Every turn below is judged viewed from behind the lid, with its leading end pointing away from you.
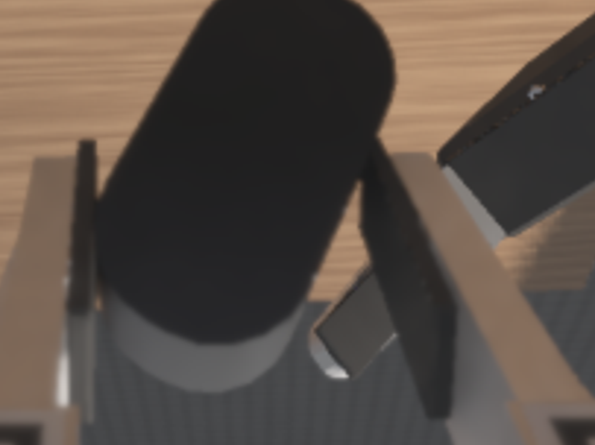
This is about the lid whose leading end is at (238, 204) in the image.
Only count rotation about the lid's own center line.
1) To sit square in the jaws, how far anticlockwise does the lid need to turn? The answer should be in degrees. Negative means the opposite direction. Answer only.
+30
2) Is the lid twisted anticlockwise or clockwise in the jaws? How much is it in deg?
Clockwise, 30 degrees
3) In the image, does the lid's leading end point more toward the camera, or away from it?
Away
